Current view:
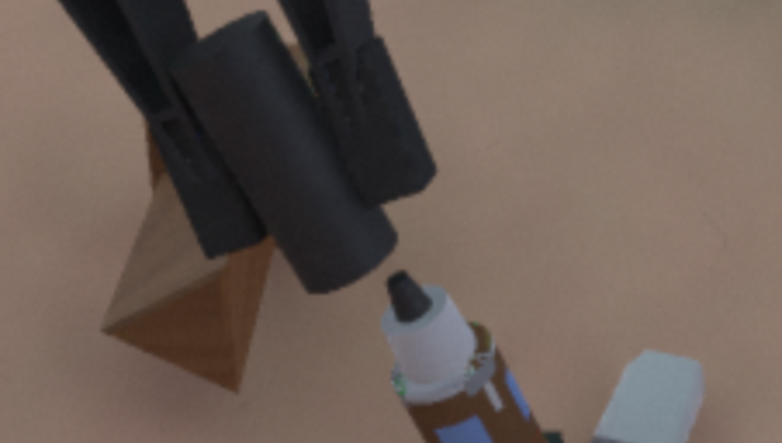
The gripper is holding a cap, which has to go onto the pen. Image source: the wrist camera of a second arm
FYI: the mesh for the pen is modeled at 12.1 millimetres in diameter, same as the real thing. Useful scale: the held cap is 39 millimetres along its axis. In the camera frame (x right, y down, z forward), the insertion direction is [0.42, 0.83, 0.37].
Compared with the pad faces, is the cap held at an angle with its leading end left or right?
right
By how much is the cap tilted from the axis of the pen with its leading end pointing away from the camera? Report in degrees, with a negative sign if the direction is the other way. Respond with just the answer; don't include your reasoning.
-9
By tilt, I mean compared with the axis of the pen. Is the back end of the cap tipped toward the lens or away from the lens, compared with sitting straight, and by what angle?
Away from the lens, 9°
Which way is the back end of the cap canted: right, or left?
It's canted left.
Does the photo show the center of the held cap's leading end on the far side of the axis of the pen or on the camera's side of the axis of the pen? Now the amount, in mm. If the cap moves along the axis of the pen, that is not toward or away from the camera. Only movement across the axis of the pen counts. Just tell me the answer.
5.4 mm to the far side
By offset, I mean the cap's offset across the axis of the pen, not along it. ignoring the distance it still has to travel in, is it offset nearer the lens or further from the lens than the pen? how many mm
further from the lens, 5.4 mm
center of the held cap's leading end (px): (352, 262)
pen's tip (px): (396, 278)
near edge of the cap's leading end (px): (360, 279)
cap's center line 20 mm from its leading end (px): (285, 151)
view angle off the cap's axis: 70°
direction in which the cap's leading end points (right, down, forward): [0.48, 0.85, 0.23]
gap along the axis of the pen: 3.0 mm
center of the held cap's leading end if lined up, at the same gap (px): (387, 262)
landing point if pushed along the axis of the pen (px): (361, 278)
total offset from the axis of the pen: 7.0 mm
